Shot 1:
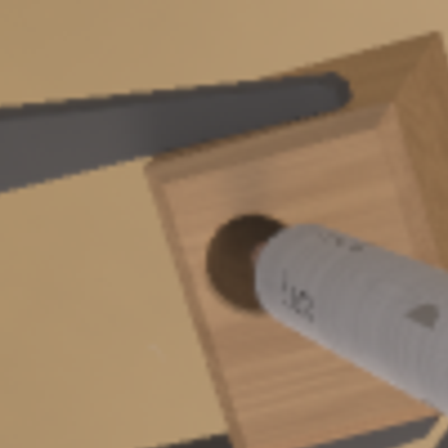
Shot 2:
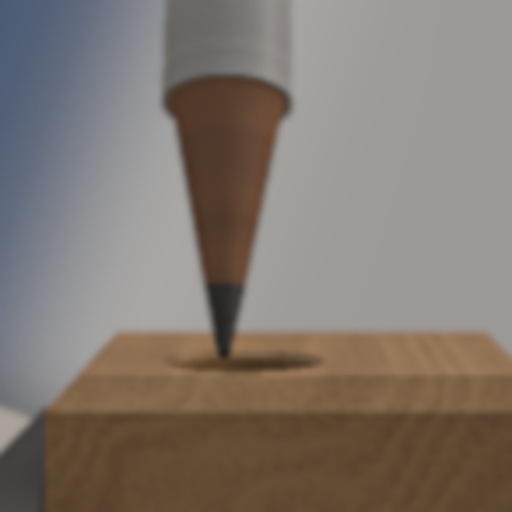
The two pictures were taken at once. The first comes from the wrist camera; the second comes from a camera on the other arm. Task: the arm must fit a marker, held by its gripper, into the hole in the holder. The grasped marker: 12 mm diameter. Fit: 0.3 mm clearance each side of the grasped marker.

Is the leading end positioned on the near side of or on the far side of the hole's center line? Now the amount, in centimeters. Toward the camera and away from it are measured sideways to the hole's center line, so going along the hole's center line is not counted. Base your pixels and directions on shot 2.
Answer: far side, 0.06 cm
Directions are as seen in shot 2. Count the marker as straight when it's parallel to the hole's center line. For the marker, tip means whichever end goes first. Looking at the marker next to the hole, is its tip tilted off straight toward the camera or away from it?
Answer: Its tip is tilted off toward the camera.
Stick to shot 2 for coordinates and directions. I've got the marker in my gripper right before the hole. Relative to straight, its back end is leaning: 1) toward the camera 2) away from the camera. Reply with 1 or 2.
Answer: 2
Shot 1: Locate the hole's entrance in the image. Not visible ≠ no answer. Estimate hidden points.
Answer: (254, 264)
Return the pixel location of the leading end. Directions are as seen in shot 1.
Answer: (253, 251)
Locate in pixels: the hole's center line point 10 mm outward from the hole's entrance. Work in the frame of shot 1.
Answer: (239, 286)
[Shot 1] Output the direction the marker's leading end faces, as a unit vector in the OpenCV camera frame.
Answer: [-0.41, -0.06, 0.91]
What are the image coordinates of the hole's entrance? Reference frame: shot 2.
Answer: (243, 360)
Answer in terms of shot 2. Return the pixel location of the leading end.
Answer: (223, 355)
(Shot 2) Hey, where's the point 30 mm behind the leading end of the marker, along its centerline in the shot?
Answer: (228, 46)
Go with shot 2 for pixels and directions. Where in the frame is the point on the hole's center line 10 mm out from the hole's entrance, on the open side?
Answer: (243, 243)
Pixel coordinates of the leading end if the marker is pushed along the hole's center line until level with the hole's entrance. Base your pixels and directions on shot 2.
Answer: (223, 359)
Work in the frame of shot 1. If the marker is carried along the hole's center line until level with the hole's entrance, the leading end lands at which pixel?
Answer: (254, 250)
